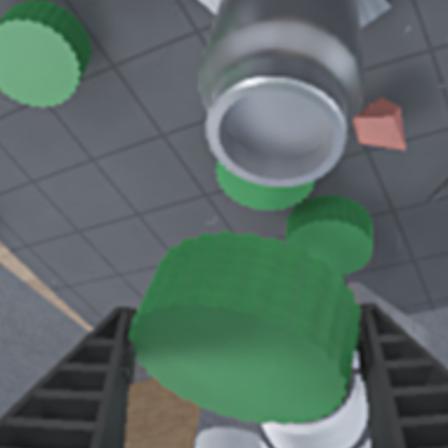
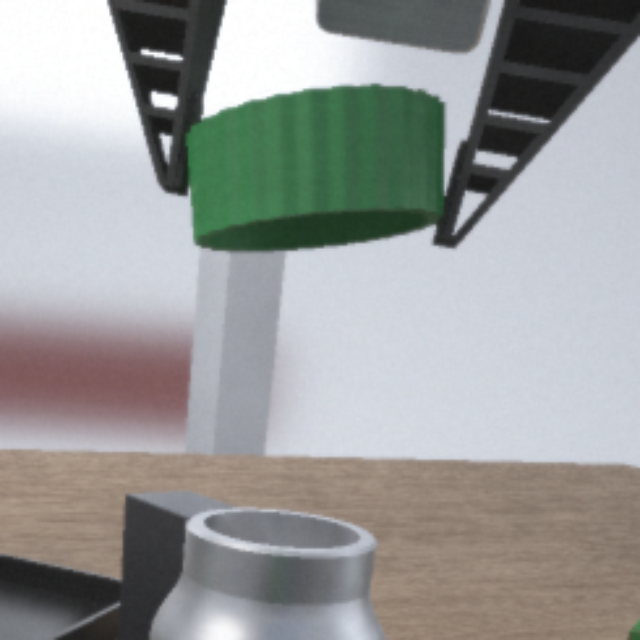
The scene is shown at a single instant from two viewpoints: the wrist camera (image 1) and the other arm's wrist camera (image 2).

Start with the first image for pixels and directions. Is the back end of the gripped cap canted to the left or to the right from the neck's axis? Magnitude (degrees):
Left, 9°
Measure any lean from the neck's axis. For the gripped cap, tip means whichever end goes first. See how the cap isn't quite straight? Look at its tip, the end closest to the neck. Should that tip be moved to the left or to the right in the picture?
Left
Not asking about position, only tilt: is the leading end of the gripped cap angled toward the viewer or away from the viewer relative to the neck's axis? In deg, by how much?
0°
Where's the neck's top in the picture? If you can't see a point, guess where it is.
(275, 137)
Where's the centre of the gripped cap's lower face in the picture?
(256, 304)
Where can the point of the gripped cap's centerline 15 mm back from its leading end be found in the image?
(238, 359)
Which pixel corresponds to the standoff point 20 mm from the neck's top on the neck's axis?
(270, 185)
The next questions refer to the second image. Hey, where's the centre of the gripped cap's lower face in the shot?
(315, 232)
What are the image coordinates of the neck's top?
(281, 528)
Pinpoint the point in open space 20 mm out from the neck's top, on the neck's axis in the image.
(292, 435)
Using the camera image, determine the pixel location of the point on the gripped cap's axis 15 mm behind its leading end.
(313, 146)
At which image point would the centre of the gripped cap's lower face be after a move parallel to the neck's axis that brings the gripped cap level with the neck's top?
(281, 528)
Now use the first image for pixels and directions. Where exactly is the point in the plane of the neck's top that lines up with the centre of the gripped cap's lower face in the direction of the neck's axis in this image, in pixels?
(275, 137)
